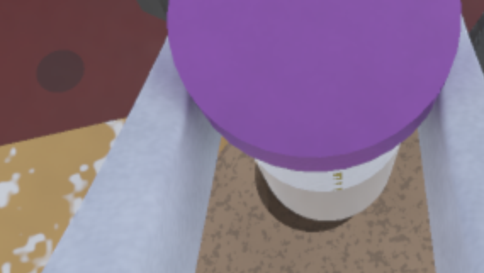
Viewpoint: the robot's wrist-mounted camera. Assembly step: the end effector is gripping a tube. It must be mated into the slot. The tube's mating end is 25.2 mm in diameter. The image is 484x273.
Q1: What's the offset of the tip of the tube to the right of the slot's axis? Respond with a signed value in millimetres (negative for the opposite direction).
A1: 3
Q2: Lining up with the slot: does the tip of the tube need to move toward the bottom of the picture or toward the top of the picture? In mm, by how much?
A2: Up, 1 mm
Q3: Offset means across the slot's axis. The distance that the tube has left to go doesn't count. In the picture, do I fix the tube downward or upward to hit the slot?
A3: Fix it upward in the picture.
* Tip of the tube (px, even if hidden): [327, 154]
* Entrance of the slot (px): [313, 170]
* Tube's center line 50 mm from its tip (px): [321, 83]
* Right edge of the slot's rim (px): [373, 170]
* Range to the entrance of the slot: 17.8 cm
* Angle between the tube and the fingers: 51 degrees
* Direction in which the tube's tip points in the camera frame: [0.00, 0.36, 0.93]
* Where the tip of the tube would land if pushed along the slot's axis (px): [329, 174]
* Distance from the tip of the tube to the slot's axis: 4 mm
